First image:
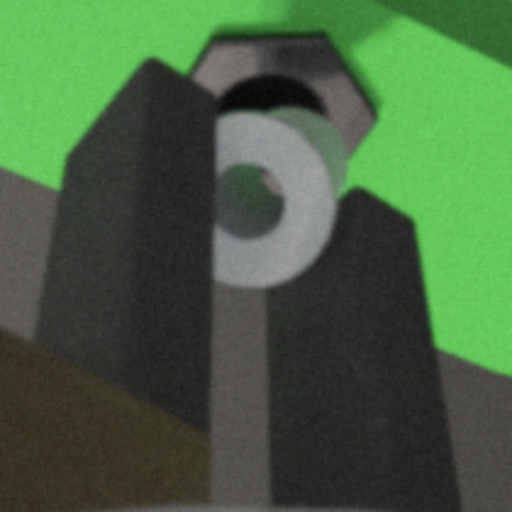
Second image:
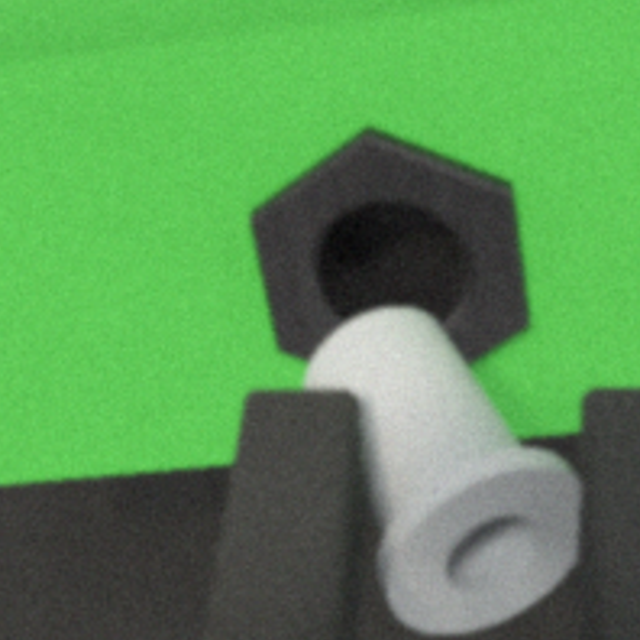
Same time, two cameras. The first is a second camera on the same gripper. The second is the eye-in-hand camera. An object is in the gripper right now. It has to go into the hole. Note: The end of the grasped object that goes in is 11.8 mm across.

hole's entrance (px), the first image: (269, 124)
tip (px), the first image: (292, 164)
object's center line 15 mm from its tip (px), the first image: (260, 190)
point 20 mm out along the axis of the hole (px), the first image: (276, 239)
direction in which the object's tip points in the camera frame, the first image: [0.26, -0.20, 0.94]
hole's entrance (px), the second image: (390, 276)
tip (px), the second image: (375, 369)
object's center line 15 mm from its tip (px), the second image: (458, 501)
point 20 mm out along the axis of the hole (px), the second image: (370, 411)
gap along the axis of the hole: 0.0099 m
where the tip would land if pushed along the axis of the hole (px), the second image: (384, 305)
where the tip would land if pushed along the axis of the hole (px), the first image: (287, 110)

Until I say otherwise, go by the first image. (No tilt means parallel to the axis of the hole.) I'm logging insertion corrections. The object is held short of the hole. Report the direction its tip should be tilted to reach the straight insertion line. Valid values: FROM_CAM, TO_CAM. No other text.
TO_CAM

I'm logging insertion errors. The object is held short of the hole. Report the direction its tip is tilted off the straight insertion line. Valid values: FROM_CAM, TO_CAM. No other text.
FROM_CAM

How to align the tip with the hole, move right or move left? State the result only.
left

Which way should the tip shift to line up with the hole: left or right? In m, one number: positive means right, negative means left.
-0.0021

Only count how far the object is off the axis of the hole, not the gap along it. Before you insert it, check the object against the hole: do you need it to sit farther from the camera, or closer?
Farther

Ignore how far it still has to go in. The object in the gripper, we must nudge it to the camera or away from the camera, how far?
Away from the camera, 1.6 mm.

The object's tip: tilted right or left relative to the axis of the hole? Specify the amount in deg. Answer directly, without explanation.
right, 13°

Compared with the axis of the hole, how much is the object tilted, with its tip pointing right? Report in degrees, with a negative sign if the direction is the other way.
13
